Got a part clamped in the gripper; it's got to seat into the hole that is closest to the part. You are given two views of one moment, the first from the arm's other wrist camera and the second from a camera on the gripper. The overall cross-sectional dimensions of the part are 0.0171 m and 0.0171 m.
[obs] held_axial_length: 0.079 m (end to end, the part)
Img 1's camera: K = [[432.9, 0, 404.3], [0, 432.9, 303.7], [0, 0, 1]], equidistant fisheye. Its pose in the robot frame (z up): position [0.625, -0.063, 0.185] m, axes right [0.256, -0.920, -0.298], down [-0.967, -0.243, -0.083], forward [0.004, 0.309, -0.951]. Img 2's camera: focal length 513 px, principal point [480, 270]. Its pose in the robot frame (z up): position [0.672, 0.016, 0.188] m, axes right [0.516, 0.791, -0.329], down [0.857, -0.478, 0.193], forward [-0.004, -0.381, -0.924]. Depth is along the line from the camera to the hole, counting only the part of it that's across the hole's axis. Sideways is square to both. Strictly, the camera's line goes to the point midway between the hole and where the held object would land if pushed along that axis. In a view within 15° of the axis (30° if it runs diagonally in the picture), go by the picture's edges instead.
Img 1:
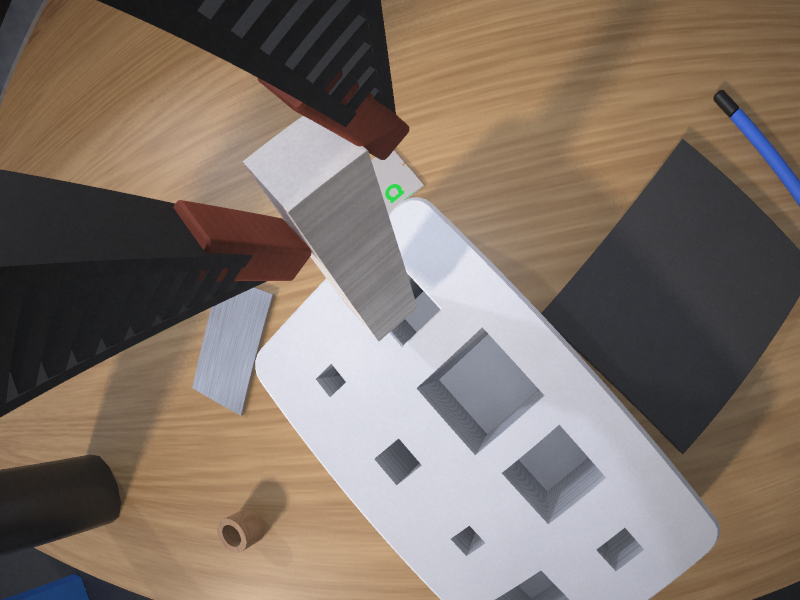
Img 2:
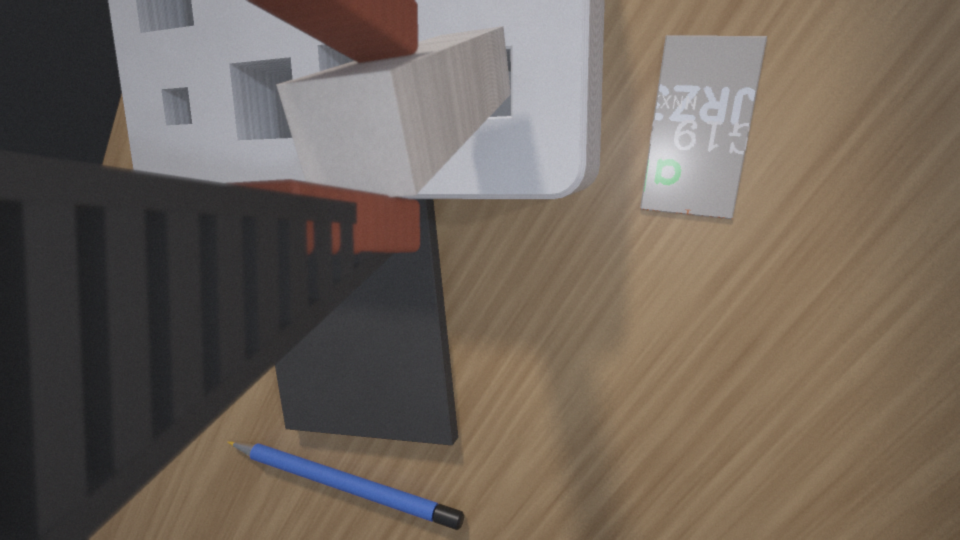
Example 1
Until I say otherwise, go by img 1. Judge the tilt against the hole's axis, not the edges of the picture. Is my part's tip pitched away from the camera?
Yes.

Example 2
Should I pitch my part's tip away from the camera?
No.

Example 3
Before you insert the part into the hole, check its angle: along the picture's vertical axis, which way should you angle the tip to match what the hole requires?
Up

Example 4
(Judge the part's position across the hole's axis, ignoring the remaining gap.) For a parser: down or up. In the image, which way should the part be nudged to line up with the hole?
up

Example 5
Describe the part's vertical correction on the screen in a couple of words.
Move it up

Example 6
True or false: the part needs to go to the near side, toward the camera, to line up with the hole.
True
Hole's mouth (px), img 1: [404, 308]
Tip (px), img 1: [381, 307]
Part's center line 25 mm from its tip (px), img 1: [365, 277]
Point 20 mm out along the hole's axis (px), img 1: [385, 303]
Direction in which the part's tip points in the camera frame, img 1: [0.13, 0.34, 0.93]
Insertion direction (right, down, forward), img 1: [0.30, 0.08, 0.95]
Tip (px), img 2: [476, 64]
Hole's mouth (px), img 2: [479, 84]
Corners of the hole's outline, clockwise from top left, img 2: [449, 53], [510, 48], [510, 115], [451, 118]
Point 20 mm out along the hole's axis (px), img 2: [454, 73]
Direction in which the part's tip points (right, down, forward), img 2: [0.22, -0.48, 0.85]
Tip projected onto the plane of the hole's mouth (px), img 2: [488, 71]
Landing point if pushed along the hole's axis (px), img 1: [392, 309]

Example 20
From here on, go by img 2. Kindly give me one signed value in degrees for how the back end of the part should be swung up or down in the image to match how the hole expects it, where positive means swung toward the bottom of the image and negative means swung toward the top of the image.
-13°
